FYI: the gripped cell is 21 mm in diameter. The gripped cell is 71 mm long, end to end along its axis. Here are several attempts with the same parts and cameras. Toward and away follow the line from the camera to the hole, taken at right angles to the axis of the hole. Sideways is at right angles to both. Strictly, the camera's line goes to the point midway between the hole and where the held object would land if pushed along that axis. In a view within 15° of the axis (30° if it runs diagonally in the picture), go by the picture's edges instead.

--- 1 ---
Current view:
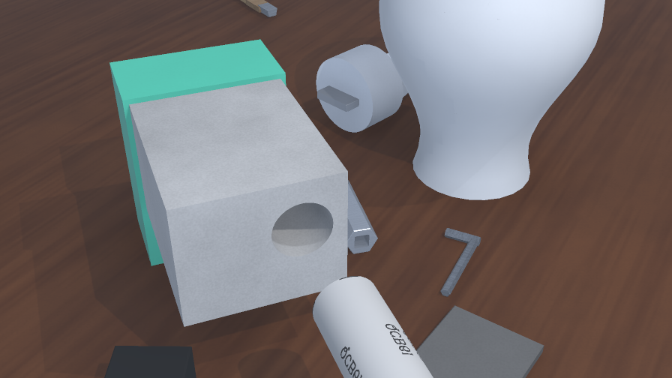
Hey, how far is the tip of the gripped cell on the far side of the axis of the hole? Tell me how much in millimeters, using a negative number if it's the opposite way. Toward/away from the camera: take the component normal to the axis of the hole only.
0
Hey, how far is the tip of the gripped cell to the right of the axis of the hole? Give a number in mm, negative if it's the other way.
0
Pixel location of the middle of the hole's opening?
[302, 230]
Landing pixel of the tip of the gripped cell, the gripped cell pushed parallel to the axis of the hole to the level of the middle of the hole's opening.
[302, 230]

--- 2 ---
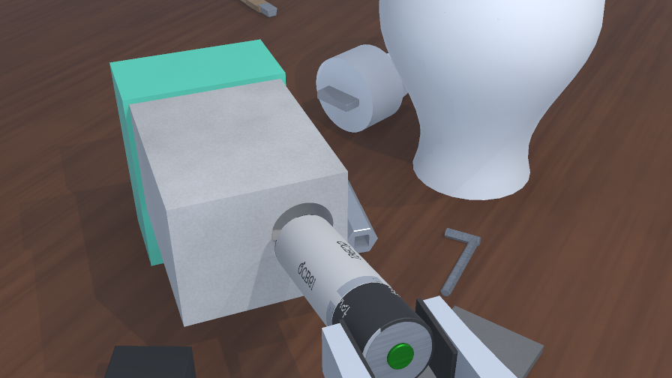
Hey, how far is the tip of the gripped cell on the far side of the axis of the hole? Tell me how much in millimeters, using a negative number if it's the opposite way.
-1
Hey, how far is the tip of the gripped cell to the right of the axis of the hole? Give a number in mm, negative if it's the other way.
-2
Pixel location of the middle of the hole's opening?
[302, 230]
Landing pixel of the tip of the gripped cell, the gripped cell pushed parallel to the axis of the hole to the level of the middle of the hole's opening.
[296, 229]

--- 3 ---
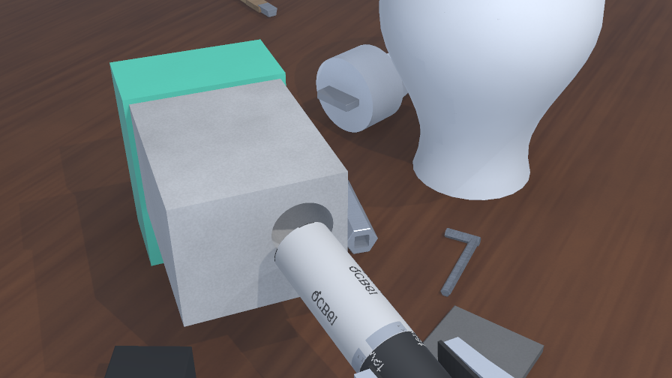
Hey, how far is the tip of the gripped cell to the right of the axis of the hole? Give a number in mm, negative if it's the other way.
-3
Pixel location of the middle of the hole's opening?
[302, 230]
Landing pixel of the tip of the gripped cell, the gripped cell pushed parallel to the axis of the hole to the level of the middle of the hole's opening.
[294, 234]

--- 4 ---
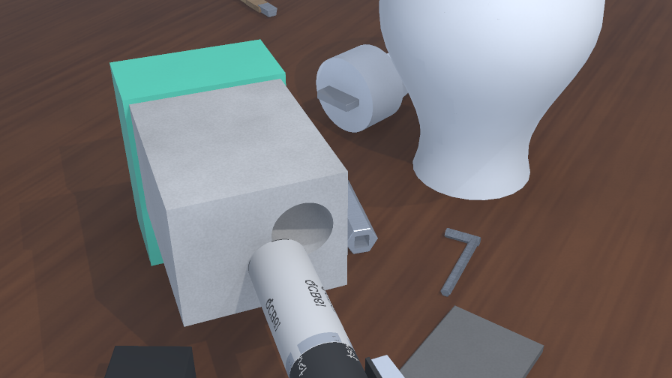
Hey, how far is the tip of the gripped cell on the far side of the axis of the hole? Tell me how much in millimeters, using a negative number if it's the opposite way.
7
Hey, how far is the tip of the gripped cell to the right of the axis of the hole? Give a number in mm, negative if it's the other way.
-13
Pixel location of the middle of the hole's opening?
[302, 230]
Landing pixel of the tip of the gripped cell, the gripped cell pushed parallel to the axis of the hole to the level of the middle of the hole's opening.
[277, 261]

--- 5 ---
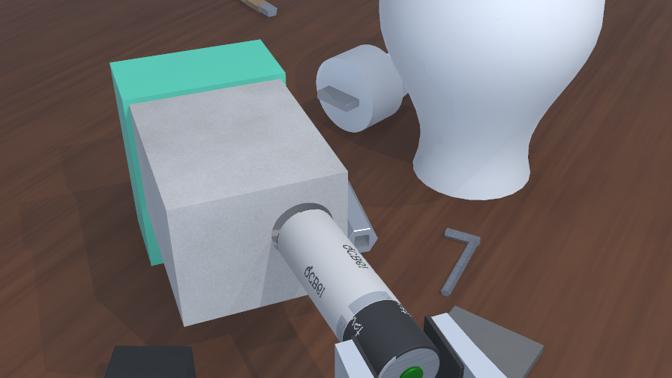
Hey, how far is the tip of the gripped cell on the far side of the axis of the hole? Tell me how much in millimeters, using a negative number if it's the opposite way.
0
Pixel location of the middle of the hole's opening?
[302, 230]
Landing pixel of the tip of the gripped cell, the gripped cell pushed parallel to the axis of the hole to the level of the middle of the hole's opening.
[302, 230]

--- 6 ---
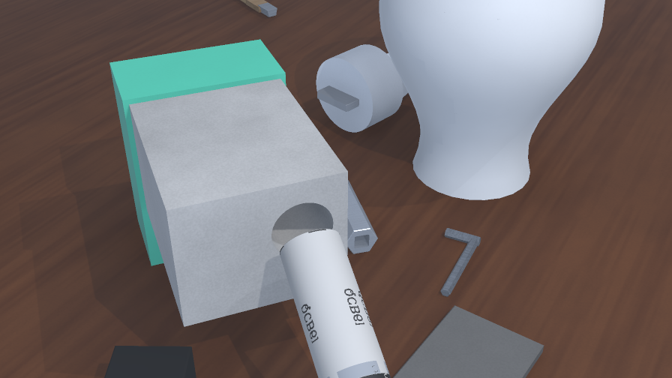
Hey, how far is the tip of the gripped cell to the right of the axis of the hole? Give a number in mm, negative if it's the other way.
0
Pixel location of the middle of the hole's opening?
[302, 230]
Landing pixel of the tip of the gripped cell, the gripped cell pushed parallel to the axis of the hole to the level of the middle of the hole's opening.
[301, 230]

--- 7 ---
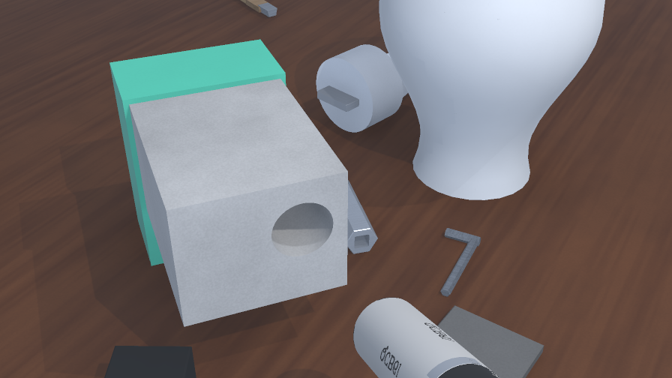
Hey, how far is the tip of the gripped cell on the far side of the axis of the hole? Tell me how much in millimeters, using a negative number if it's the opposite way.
3
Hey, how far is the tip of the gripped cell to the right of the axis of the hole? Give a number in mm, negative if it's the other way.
6
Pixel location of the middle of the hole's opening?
[302, 230]
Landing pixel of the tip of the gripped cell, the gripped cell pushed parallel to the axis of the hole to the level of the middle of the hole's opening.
[322, 226]

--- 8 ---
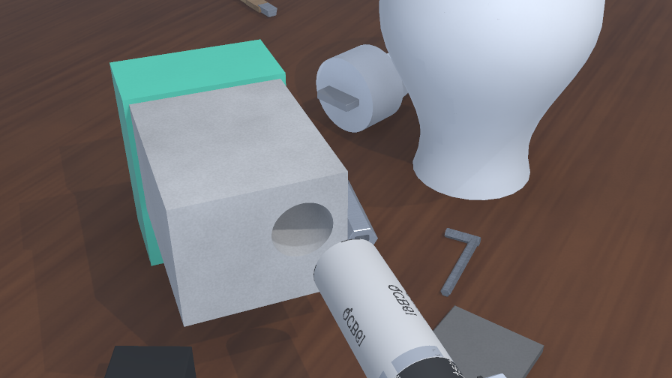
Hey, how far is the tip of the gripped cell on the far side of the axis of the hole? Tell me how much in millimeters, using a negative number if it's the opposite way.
-10
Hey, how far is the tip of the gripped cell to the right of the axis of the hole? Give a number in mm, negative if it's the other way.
6
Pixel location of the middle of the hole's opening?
[302, 230]
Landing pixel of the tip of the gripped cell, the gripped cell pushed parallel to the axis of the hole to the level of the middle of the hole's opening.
[306, 202]
